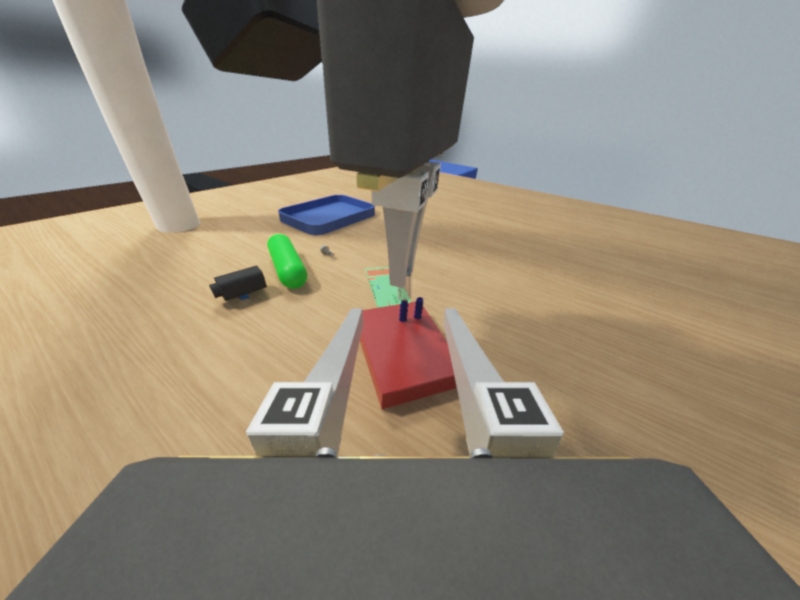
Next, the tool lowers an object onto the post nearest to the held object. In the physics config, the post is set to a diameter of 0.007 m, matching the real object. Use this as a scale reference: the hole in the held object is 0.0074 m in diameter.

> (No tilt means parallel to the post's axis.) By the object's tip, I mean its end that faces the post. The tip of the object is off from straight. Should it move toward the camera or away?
toward

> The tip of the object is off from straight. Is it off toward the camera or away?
away

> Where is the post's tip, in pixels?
(404, 301)

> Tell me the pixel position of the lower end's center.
(404, 296)

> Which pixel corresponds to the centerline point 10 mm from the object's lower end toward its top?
(404, 287)

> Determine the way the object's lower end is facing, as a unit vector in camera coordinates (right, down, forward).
[0.03, 0.61, 0.79]

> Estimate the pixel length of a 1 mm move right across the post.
1.3

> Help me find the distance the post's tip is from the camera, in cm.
21.5 cm

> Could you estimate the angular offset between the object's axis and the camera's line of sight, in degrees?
38°

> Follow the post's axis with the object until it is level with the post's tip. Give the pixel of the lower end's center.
(404, 301)

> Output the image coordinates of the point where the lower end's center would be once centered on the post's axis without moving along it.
(404, 296)
